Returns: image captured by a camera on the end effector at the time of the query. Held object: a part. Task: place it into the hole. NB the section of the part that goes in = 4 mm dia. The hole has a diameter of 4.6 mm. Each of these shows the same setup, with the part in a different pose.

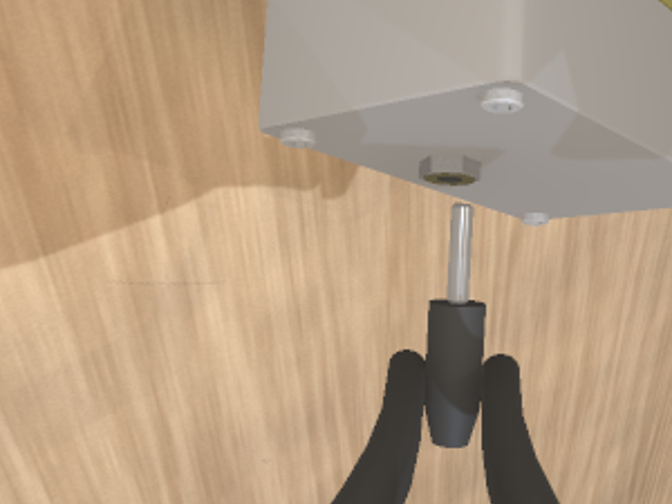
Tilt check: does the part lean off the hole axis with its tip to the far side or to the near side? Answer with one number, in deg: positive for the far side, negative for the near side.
-15
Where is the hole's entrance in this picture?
(449,179)
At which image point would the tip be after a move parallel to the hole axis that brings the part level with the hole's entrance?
(463,187)

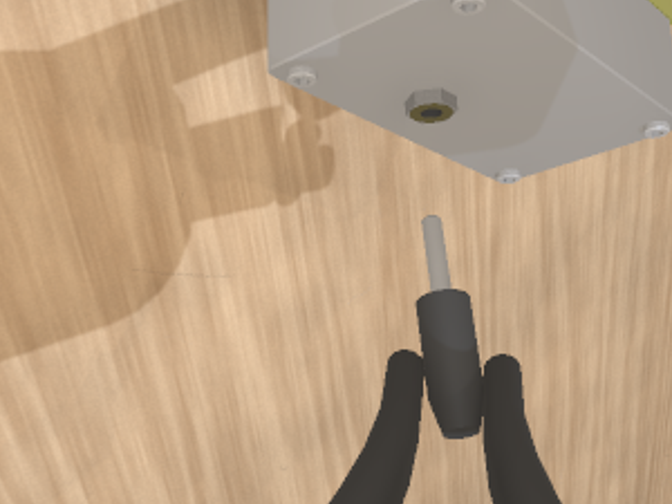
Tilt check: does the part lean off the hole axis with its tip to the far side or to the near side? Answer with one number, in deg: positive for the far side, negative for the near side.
10
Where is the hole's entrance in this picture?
(431,113)
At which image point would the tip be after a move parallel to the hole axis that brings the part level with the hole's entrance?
(424,111)

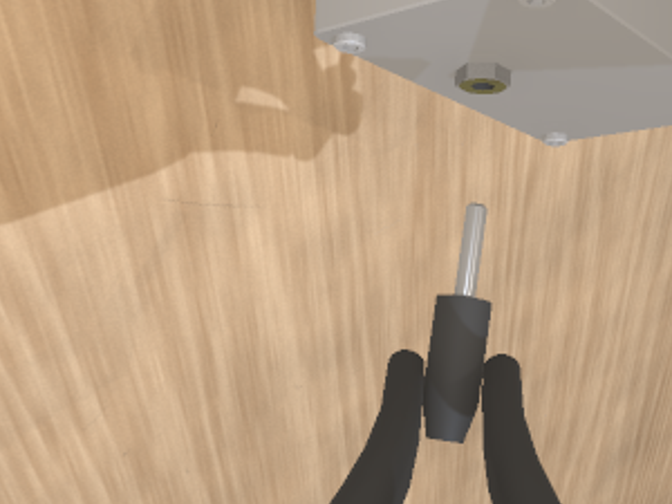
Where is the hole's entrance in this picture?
(482,86)
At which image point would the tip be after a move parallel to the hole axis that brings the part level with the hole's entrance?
(481,82)

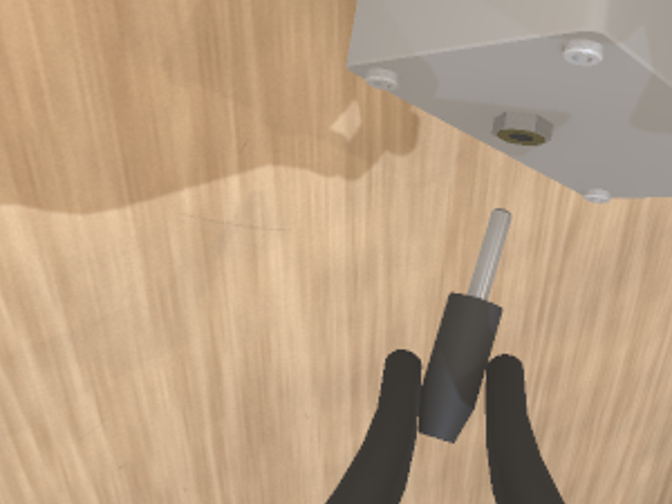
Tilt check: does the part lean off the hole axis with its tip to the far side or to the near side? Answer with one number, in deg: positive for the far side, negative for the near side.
1
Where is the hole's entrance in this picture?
(521,137)
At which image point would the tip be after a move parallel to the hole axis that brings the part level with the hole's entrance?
(512,149)

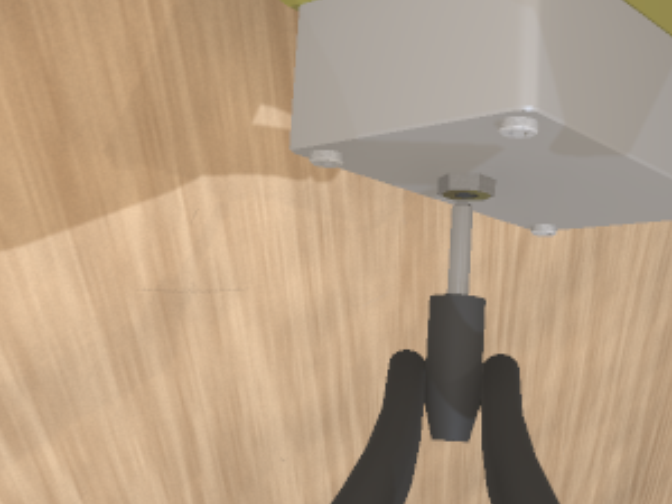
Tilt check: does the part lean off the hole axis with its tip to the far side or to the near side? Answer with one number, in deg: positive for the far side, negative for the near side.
2
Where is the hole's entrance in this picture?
(466,195)
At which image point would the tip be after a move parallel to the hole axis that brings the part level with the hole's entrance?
(462,197)

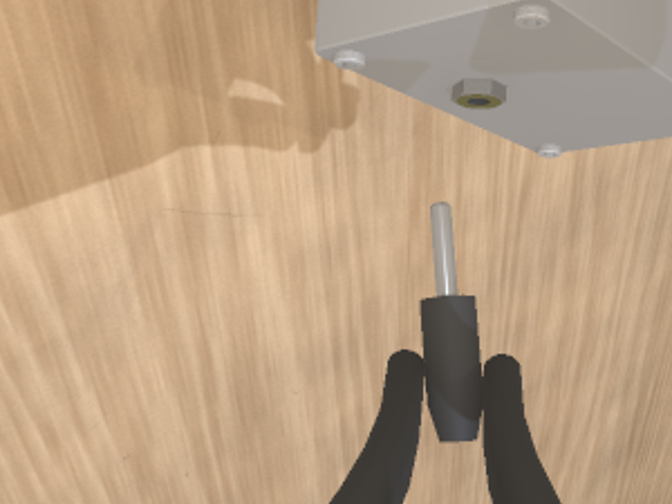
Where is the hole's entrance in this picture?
(478,101)
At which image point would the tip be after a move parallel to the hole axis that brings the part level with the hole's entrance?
(445,88)

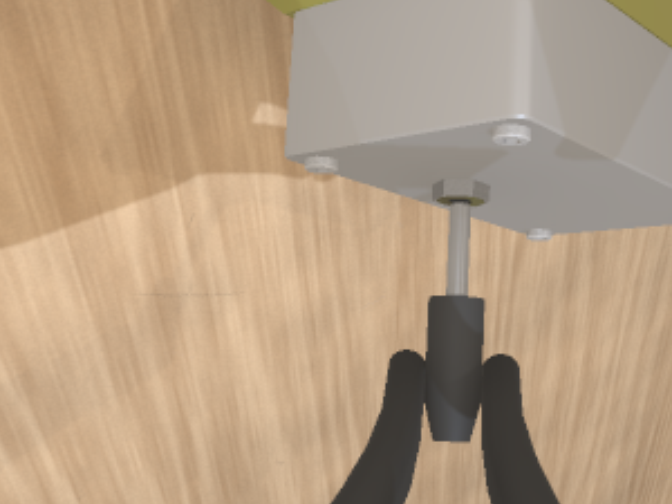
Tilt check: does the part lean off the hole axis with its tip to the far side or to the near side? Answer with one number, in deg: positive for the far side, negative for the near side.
0
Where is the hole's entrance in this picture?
(460,201)
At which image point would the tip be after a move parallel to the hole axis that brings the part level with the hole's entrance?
(460,201)

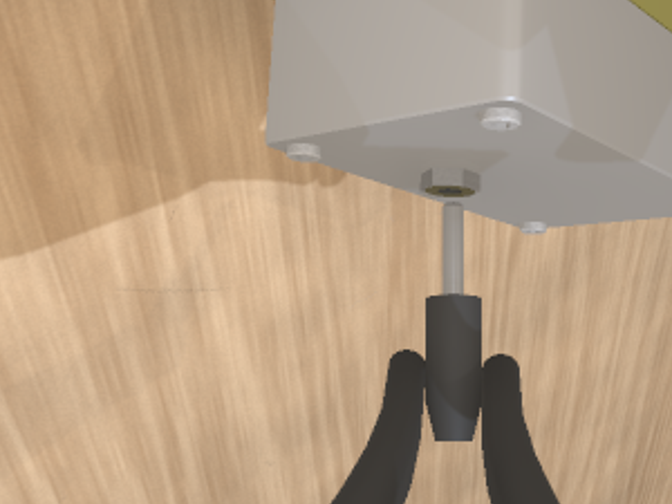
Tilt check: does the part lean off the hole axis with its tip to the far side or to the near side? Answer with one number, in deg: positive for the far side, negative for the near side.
2
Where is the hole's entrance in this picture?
(450,191)
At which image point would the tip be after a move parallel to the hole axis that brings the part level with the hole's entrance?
(453,201)
